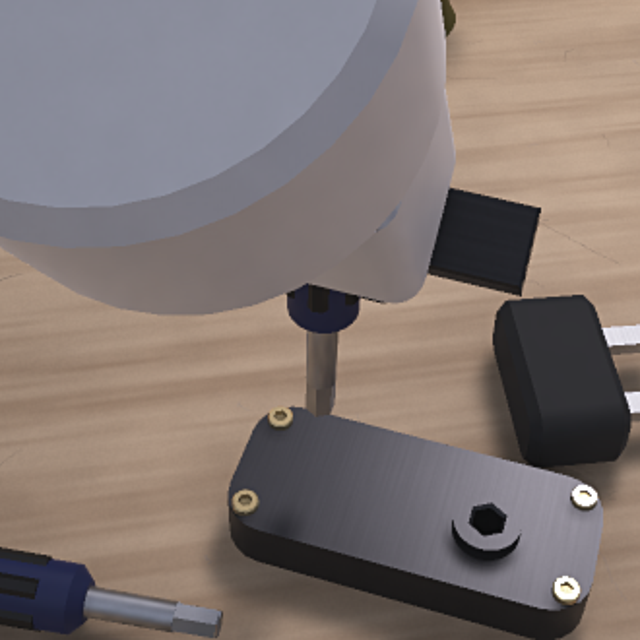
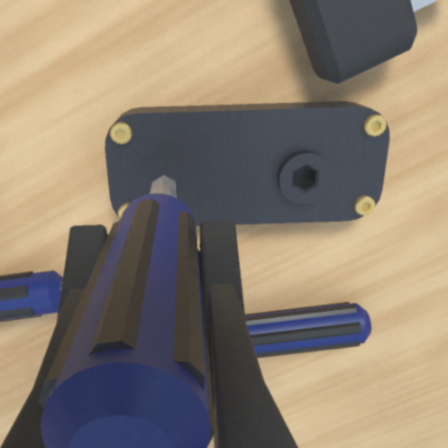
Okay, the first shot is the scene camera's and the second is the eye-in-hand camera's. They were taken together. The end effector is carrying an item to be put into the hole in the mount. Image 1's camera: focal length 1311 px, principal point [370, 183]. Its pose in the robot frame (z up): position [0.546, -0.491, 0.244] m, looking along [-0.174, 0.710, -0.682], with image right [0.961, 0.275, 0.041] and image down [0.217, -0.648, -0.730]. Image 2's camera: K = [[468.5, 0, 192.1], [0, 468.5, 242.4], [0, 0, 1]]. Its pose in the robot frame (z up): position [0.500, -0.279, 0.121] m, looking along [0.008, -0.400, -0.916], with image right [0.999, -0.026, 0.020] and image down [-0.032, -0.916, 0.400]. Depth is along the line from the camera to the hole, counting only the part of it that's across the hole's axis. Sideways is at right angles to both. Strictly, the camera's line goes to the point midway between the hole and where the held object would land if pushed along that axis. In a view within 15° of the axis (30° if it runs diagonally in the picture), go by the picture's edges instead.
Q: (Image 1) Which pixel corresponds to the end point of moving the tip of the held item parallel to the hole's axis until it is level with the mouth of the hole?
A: [319, 456]
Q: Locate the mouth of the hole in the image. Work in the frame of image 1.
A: [487, 519]
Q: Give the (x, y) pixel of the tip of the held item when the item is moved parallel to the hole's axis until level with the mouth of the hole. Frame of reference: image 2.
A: [166, 168]
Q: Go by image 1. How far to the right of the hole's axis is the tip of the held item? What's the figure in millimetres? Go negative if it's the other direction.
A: -41
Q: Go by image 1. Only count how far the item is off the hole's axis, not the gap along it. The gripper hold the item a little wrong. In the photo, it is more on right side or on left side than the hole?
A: Left side
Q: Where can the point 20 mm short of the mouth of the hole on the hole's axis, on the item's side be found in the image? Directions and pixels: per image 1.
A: [497, 468]
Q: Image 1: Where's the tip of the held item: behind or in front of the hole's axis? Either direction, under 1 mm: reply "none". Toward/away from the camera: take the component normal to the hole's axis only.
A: Behind
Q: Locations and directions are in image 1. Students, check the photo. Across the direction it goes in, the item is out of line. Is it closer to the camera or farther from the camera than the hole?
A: Farther
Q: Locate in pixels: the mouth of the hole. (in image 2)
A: [305, 179]
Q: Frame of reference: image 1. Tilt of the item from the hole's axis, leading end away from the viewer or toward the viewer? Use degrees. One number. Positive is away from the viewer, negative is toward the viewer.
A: -2
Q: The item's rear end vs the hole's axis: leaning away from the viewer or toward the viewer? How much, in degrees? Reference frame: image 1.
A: 2 deg away
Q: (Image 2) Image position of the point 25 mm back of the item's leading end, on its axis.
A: [159, 217]
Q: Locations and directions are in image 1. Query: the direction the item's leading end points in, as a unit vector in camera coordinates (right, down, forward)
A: [-0.05, 0.75, 0.66]
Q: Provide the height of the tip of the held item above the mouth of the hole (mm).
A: 19
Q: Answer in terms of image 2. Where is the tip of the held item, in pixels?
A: [164, 187]
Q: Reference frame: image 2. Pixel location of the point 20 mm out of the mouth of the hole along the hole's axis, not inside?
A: [323, 199]
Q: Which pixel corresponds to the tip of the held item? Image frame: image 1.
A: [320, 406]
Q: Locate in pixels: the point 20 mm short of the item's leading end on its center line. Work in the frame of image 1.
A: [322, 348]
